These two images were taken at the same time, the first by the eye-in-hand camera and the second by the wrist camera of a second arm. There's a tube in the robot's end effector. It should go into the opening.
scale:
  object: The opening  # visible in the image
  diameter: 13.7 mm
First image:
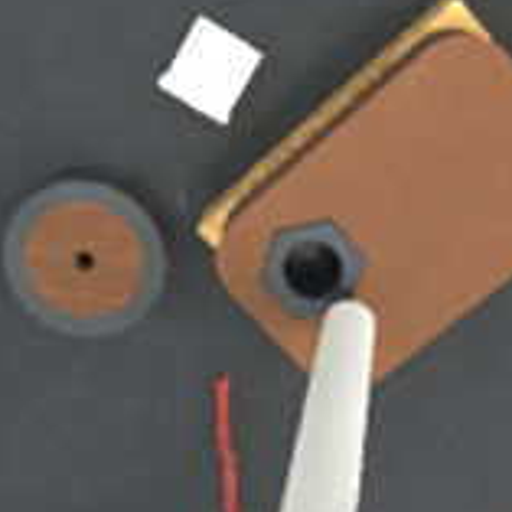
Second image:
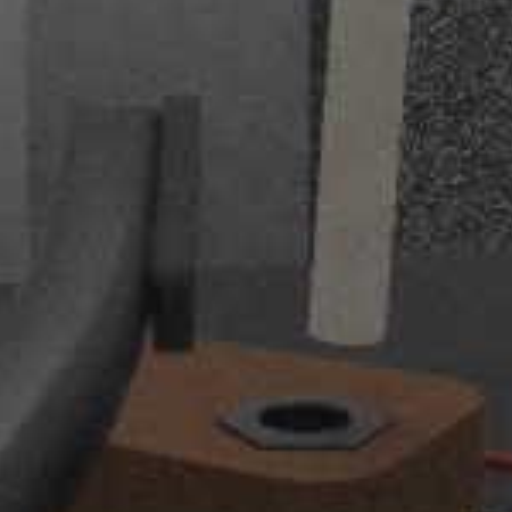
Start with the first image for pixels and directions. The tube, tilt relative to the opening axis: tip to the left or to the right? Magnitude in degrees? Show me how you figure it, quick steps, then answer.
Tip at [349, 324]
50 mm back along its center line: [332, 427]
If it were straight, that would be at [360, 420]
The difference has a component of 28.0 px to the left
At about 5.56 px/mm, that's 28.0 / 5.56 = 5.0 mm
Its back end leans asin(5.0 / 50) = 6° that way, so its tip points to the right
So: 6 degrees right
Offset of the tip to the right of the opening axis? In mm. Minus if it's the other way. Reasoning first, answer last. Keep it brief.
Tip at [349, 324], opening at [312, 271]
Gap along the axis ≈ 9.5 mm
Pushed straight in, it lands at [347, 310]
Its miss has a component of 32.0 px to the right
Scale that way ≈ 4.27 px/mm
Offset = 32.0 / 4.27 = 7.5 mm
So: +7.5
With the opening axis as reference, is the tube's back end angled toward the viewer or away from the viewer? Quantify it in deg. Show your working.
If it were straight, the tube would be seen about 20° from end-on
It's seen about 22° from end-on
Its back end leans 22 - 20 = 2° away from the viewer, so its tip points toward the viewer
So: 2 degrees away
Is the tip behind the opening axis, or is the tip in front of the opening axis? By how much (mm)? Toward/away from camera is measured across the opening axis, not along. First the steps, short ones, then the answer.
The first image: tip at [349, 324], opening at [312, 271]
The second image: tip at [346, 332], opening at [304, 416]
Let g be the gap along the axis, d the offset away from the first image's camera, and s the offset to the right in the first image
s ≈ 7.5 mm
In the first image it looks 12.3 mm out along the axis: 0.29 g + 0.95 d - 0.05 s = 12.3
In the second image it looks 12.4 mm out along the axis: 0.95 g + 0.13 d + 0.28 s = 12.4
Solving: g = 9.4 mm, d = 10.5 mm
So: 10.5 mm behind
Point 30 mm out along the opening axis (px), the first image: [313, 314]
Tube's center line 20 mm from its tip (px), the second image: [356, 202]
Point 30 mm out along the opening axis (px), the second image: [305, 210]
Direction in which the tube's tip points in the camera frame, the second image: [-0.06, 0.98, 0.18]
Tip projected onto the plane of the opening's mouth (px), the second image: [346, 393]
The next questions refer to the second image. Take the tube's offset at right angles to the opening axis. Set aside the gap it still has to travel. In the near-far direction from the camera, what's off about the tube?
It's too far from the camera.
